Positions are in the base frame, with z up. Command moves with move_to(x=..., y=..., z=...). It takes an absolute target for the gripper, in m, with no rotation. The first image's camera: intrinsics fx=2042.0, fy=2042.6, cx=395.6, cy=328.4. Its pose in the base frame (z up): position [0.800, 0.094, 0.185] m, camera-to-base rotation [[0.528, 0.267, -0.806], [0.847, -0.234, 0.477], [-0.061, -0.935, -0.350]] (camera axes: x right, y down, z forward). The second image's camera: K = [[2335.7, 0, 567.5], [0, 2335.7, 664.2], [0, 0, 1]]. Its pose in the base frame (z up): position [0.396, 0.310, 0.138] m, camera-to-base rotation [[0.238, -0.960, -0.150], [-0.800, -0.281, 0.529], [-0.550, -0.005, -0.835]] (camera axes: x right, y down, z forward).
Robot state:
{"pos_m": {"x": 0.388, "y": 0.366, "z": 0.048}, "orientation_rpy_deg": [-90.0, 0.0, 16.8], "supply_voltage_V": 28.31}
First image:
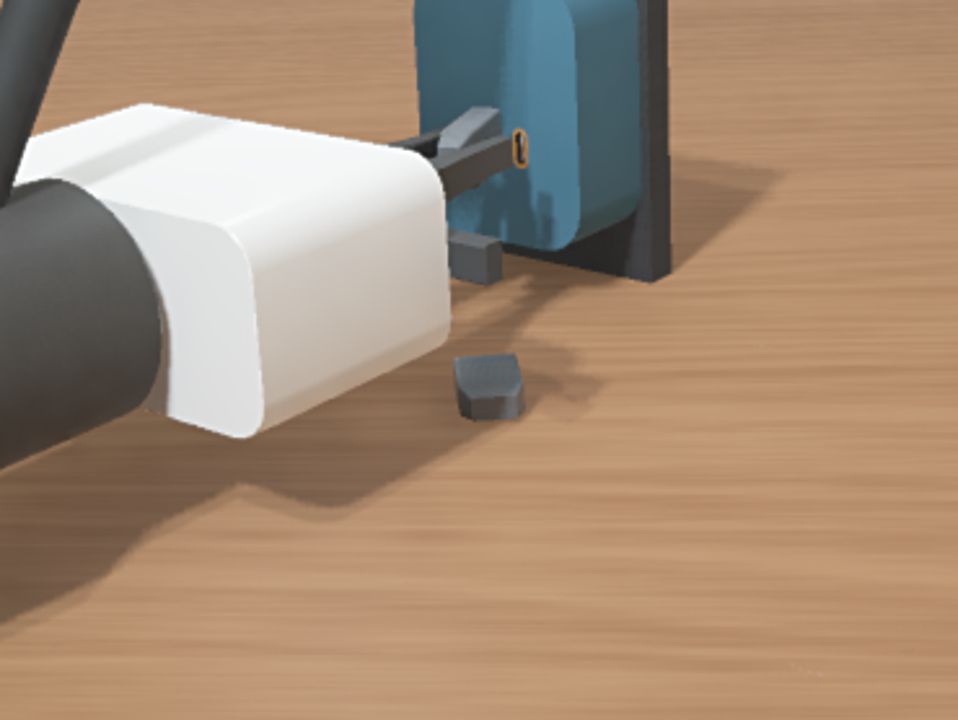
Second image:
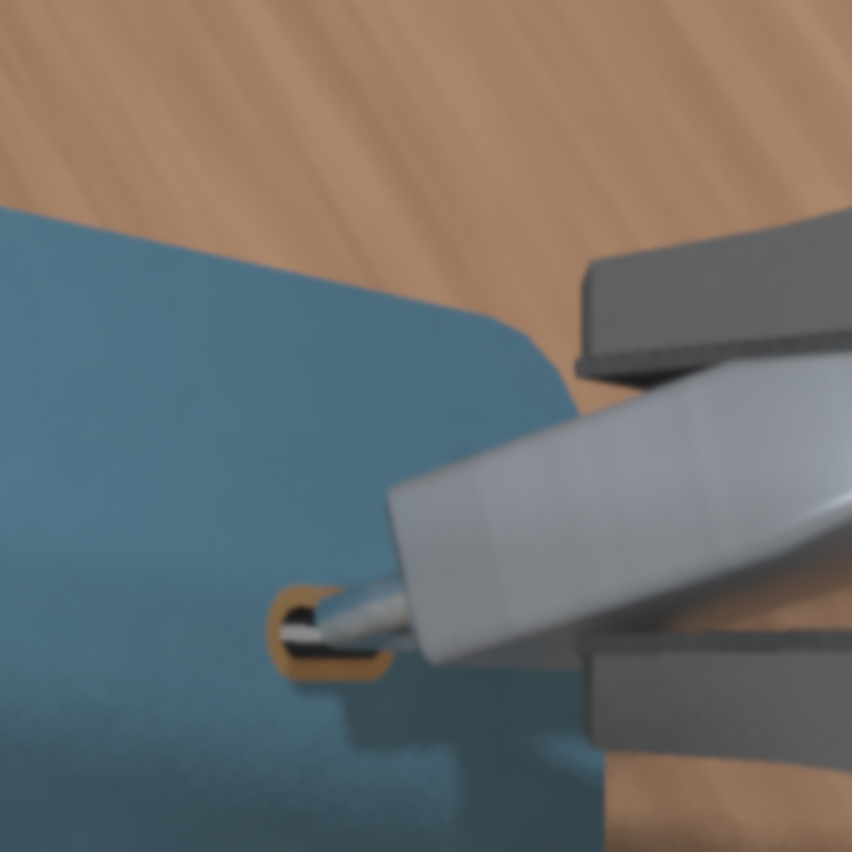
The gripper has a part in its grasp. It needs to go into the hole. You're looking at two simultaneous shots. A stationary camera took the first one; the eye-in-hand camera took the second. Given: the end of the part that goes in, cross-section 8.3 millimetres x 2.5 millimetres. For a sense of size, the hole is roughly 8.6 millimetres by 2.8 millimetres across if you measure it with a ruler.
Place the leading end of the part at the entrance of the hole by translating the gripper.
move_to(x=0.386, y=0.374, z=0.040)
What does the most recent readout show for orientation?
[-90.0, 0.0, 16.8]
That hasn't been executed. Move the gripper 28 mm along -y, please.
move_to(x=0.388, y=0.338, z=0.048)
